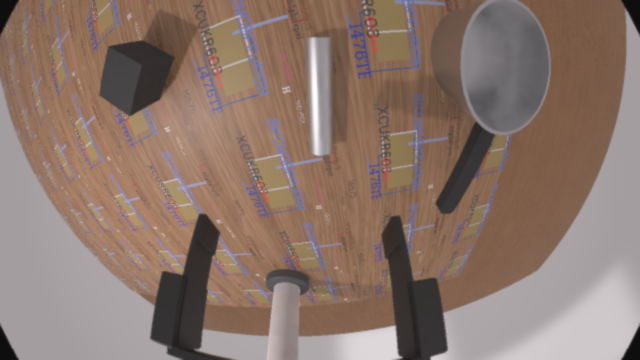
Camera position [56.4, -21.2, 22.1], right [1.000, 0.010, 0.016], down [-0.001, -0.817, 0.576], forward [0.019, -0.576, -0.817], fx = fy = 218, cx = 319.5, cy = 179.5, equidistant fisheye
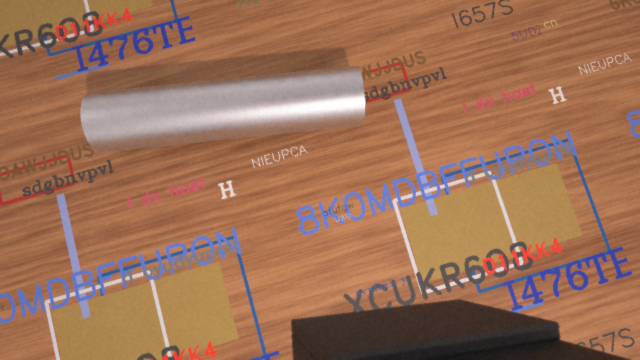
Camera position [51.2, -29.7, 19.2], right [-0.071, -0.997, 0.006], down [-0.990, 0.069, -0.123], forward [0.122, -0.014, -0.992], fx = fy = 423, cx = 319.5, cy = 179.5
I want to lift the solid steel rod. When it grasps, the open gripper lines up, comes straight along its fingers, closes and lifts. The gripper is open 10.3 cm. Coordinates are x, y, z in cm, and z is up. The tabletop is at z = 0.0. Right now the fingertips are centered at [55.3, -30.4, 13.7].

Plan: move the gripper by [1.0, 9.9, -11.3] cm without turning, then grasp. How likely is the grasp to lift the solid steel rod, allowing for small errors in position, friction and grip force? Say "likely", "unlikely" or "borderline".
unlikely

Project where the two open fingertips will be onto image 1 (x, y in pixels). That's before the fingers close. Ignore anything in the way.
[256, 40] and [375, 41]

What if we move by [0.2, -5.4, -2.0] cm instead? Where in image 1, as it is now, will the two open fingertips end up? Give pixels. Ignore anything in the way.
[243, 250] and [367, 251]

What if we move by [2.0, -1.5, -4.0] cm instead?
[261, 200] and [394, 200]

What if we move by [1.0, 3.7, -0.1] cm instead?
[211, 171] and [417, 172]

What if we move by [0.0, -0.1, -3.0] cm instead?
[228, 194] and [375, 195]
